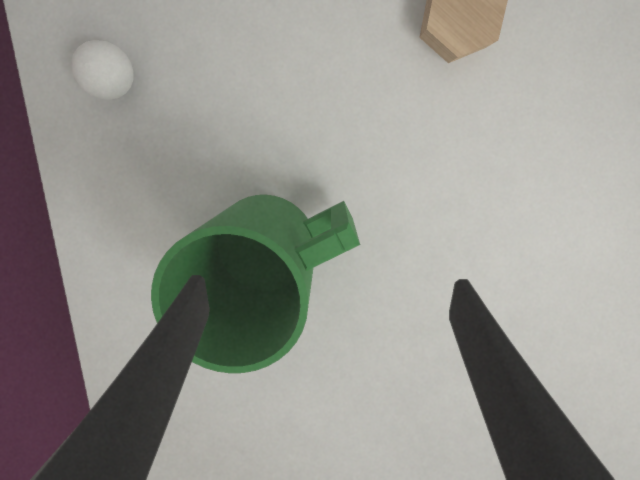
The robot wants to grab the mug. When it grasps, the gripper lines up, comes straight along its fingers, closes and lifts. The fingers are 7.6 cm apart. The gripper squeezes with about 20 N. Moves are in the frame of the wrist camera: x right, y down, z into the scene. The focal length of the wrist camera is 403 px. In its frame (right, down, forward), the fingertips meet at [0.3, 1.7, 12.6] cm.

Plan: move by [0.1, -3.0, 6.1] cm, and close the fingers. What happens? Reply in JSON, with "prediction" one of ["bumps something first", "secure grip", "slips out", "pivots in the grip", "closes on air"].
{"prediction": "bumps something first"}

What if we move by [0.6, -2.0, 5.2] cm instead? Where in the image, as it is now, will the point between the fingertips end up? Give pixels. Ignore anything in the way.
[340, 233]

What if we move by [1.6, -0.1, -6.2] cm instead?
[439, 341]
